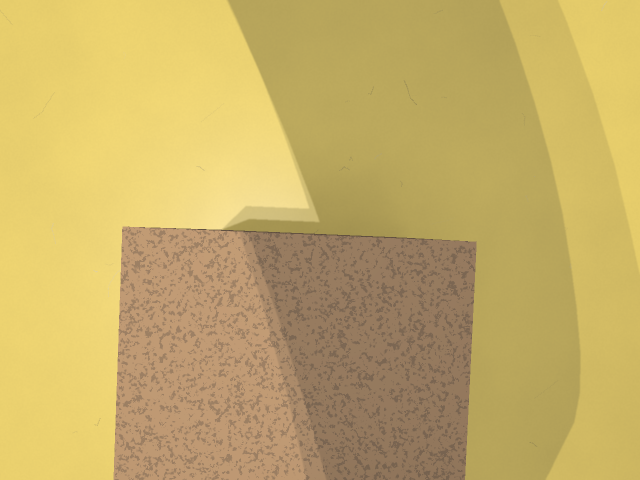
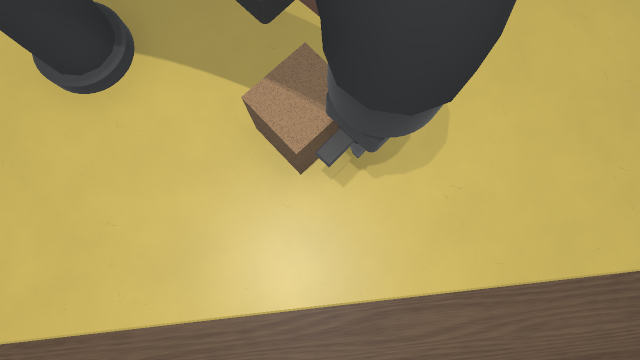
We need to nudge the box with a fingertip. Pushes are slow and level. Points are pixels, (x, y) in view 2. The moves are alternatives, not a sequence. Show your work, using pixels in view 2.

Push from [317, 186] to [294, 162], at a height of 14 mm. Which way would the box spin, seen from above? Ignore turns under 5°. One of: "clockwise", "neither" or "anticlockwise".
Center of mass: [302, 113]
Looking along the push, its line passes 31 mm left of the center of mass.
Pushing on the left turns it clockwise.
Answer: clockwise

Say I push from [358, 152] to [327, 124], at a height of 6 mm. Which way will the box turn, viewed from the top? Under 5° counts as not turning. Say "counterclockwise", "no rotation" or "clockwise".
Center of mass: [302, 113]
Looking along the push, its line passes 17 mm right of the center of mass.
Pushing on the right turns it counterclockwise.
Answer: counterclockwise

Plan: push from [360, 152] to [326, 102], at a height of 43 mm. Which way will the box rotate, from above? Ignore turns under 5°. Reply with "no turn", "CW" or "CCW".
Center of mass: [302, 113]
Looking along the push, its line passes 22 mm right of the center of mass.
Pushing on the right turns it counterclockwise.
Answer: CCW

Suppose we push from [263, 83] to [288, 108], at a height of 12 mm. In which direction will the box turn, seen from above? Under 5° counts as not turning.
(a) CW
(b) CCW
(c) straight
Center of mass: [302, 113]
The line of the push goes through the center of mass.
That leaves almost no lever to turn it.
Answer: c

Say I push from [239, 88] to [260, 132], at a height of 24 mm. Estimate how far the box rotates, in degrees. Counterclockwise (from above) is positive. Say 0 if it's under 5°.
Center of mass: [302, 113]
Looking along the push, its line passes 40 mm right of the center of mass.
Pushing on the right turns it counterclockwise.
Answer: 22
